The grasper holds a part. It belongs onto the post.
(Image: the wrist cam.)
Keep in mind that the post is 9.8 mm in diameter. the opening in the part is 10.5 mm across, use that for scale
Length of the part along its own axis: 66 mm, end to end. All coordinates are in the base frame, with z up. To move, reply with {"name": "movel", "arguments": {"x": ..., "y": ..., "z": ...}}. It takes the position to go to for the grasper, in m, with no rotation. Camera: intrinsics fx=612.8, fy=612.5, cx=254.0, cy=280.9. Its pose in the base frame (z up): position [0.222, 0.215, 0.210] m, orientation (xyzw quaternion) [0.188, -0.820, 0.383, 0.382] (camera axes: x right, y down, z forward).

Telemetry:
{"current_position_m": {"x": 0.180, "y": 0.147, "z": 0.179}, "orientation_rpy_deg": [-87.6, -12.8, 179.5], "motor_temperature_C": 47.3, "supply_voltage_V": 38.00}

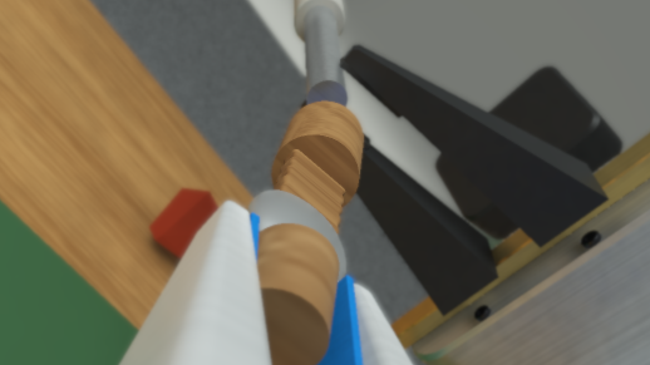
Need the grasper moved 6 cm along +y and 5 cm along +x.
{"name": "movel", "arguments": {"x": 0.230, "y": 0.207, "z": 0.179}}
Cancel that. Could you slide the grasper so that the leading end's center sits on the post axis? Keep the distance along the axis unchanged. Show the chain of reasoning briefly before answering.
Now at {"x": 0.180, "y": 0.147, "z": 0.179}
Move by {"x": -0.002, "y": 0.000, "z": 0.000}
x: 0.180 - 0.002 = 0.178
y: 0.147 + 0.000 = 0.147
z: 0.179 + 0.000 = 0.179
So: {"name": "movel", "arguments": {"x": 0.178, "y": 0.147, "z": 0.179}}
